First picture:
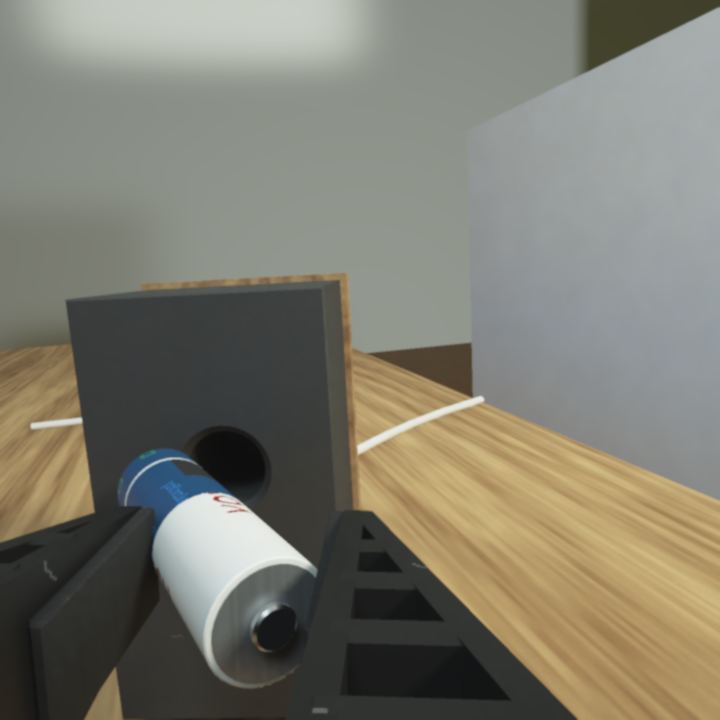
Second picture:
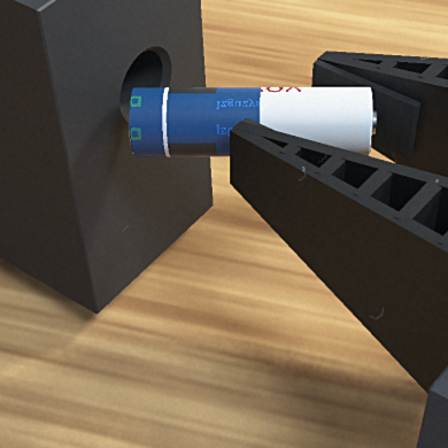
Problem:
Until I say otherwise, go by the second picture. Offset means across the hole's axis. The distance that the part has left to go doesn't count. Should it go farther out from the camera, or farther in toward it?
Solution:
Farther out from the camera, 6 mm.
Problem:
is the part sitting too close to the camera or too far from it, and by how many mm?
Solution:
too close to the camera, 6 mm
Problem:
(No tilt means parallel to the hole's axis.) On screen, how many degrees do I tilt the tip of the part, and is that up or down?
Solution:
25°, up
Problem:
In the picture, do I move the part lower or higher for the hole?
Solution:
Move it higher in the picture.
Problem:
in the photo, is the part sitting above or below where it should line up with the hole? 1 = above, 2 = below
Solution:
2
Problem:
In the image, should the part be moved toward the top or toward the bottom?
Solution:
Top
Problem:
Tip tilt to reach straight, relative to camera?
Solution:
24° away from the camera.
